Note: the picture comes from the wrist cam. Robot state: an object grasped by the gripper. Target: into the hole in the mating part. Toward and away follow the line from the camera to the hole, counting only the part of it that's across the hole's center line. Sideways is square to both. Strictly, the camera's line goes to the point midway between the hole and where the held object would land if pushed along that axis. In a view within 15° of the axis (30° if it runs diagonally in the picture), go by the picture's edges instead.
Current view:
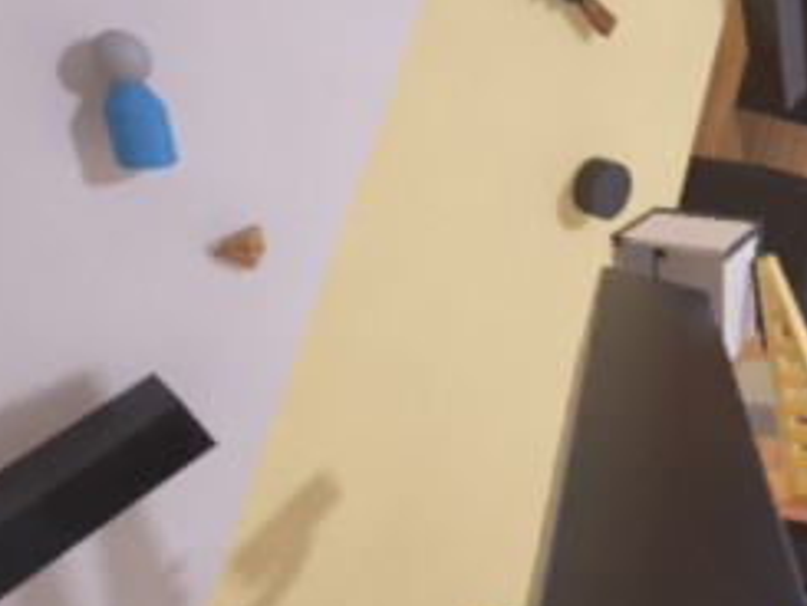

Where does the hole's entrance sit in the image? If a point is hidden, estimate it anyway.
(667, 301)
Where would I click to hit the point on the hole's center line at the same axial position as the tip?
(634, 328)
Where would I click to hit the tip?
(641, 330)
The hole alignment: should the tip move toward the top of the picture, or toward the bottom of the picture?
Up
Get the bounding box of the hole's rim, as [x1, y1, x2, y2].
[617, 243, 717, 358]
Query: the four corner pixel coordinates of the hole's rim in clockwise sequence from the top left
(617, 243), (716, 257), (717, 358), (624, 338)
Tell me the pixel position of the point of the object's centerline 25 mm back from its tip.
(642, 367)
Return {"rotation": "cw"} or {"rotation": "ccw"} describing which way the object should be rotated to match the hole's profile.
{"rotation": "ccw"}
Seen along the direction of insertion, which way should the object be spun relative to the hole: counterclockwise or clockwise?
It should be spun counterclockwise.
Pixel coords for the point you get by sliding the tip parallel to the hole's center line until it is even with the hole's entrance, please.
(674, 302)
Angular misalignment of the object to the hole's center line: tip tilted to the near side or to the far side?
Far side
